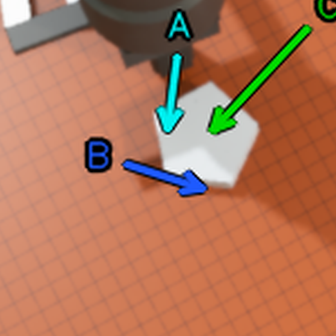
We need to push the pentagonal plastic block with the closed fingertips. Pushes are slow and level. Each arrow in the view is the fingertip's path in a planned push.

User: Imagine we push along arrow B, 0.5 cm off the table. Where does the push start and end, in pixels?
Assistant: From (126, 164) to (201, 188)

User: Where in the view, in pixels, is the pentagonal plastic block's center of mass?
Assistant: (204, 138)

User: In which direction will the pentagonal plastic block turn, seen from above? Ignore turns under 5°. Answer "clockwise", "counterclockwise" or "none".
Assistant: counterclockwise
